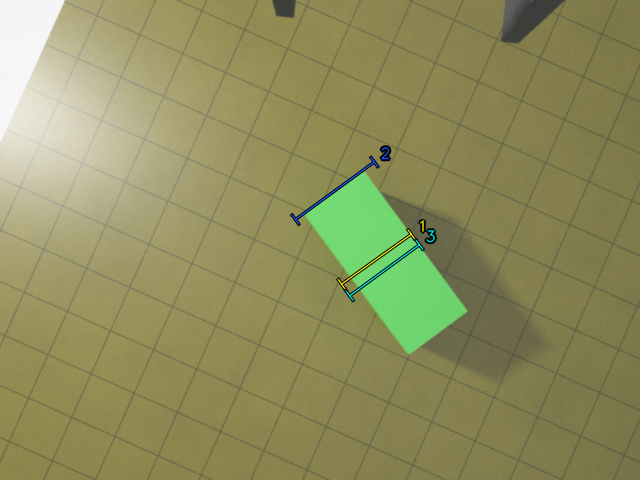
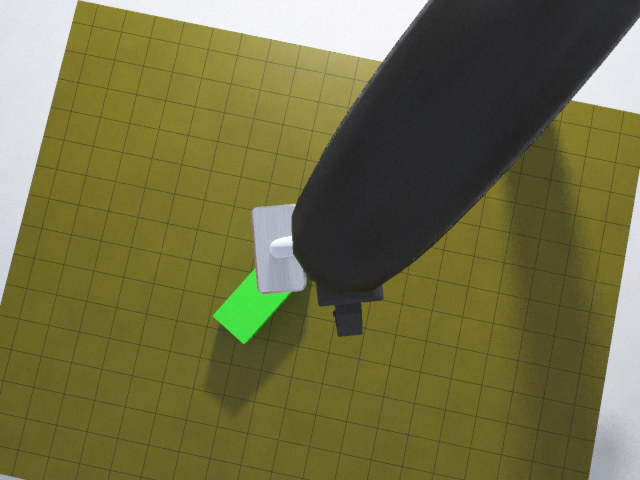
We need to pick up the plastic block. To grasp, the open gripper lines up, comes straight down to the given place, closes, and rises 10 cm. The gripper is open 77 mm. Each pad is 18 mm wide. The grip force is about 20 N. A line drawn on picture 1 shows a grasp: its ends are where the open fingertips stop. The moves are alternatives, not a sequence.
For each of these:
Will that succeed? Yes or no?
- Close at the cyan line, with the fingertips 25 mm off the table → Yes
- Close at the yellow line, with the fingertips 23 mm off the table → Yes
